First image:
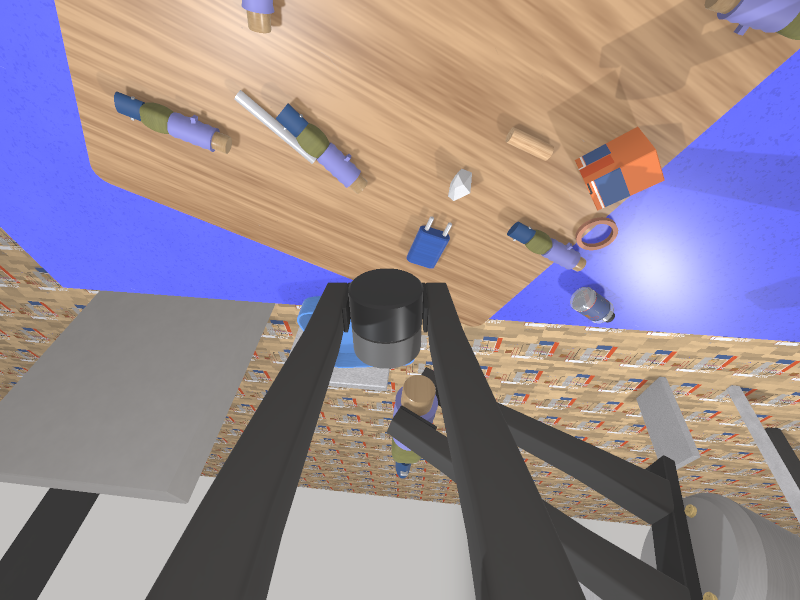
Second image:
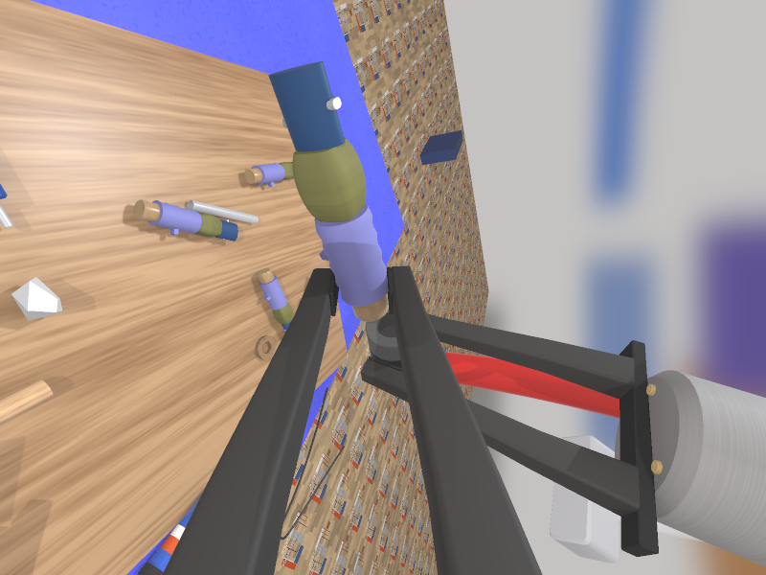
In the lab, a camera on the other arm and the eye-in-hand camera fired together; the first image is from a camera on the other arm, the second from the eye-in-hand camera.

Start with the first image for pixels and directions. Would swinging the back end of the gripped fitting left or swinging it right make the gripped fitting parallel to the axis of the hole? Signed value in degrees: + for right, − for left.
+5
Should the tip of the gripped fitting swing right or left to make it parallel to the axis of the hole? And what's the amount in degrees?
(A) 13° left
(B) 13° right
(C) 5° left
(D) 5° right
C
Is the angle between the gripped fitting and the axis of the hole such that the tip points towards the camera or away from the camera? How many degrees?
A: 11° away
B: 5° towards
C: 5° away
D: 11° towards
D
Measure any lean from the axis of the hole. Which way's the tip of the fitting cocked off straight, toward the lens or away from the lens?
Toward
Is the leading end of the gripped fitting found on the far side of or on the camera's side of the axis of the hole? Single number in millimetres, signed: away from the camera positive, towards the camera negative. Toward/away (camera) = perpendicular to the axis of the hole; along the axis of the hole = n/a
+1.7
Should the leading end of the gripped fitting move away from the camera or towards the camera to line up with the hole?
Towards
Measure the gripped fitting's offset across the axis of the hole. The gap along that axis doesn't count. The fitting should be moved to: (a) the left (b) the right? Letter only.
a
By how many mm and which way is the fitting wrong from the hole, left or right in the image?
13.6 mm right
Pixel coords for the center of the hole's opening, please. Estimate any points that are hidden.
[387, 345]
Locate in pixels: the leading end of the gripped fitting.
[419, 388]
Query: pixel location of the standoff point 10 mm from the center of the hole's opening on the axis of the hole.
[387, 363]
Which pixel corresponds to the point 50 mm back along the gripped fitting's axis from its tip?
[408, 437]
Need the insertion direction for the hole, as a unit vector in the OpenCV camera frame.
[0.00, -0.83, -0.56]
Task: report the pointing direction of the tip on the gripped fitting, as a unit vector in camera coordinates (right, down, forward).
[0.08, -0.71, -0.70]
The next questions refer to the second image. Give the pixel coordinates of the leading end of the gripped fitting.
[372, 309]
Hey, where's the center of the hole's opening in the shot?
[391, 324]
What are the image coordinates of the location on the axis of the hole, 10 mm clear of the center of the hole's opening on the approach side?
[390, 311]
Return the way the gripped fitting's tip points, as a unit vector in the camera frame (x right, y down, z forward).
[0.21, 0.77, 0.61]
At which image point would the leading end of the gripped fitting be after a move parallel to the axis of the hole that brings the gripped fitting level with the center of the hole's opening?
[377, 345]
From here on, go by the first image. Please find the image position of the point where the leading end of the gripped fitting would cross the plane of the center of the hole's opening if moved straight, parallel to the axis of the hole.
[421, 342]
